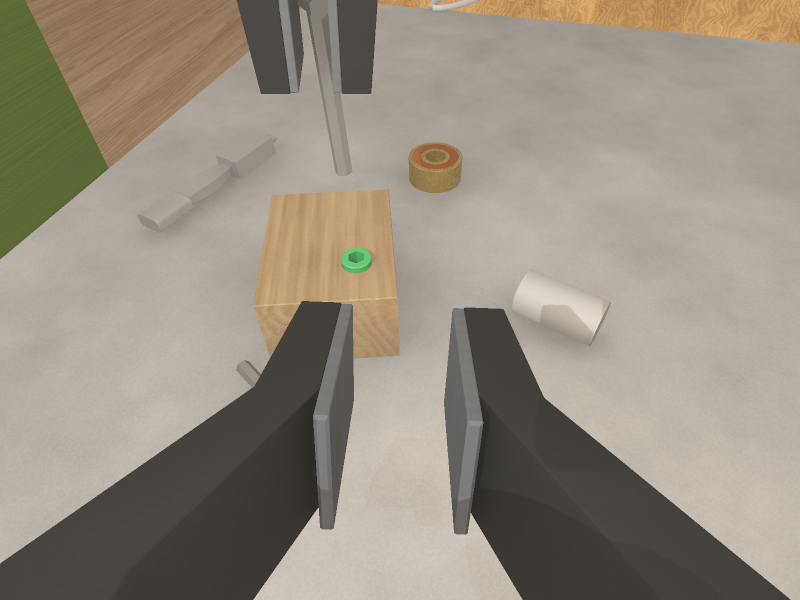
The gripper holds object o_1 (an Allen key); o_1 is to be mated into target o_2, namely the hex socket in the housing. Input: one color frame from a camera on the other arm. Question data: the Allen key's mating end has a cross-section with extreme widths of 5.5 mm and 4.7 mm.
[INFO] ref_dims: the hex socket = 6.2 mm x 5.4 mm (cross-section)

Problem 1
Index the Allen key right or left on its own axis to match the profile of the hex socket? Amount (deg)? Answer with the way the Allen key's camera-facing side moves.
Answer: 22° left

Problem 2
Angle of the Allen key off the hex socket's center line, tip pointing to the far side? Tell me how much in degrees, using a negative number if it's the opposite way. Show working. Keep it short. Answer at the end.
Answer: Tip at (344, 172)
30 mm back along its center line: (327, 76)
If it were straight, that would be at (333, 78)
The difference has a component of 2.7 px to the far side
At about 1.63 px/mm, that's 2.7 / 1.63 = 1.7 mm
Its tail end leans asin(1.7 / 30) = 3° that way, so its tip points to the near side
Answer: -3

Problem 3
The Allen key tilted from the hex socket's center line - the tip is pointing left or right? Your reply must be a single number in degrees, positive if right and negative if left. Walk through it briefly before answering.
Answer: Tip at (344, 172)
30 mm back along its center line: (327, 76)
If it were straight, that would be at (333, 78)
The difference has a component of 5.3 px left
At about 3.68 px/mm, that's 5.3 / 3.68 = 1.4 mm
Its tail end leans asin(1.4 / 30) = 3° that way, so its tip points right
Answer: +3

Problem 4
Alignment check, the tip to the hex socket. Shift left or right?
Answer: Right

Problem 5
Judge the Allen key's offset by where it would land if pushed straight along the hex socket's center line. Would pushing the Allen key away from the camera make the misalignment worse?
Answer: Yes

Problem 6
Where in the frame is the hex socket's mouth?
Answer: (356, 257)

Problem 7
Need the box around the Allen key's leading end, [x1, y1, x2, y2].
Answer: [335, 168, 352, 176]

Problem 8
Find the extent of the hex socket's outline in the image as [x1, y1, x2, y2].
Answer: [348, 251, 364, 263]

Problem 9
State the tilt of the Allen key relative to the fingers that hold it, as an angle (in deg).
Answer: 7

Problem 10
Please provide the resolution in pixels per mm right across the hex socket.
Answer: 2.9

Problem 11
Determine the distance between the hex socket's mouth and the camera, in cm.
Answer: 18.2 cm

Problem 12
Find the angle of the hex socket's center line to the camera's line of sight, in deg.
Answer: 48

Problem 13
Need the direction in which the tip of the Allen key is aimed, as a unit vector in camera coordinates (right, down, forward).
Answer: [0.07, 0.71, 0.71]

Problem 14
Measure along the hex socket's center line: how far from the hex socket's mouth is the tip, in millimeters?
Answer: 28.6 mm

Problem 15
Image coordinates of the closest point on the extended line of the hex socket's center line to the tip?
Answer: (348, 187)

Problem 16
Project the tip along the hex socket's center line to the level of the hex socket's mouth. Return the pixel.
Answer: (351, 241)
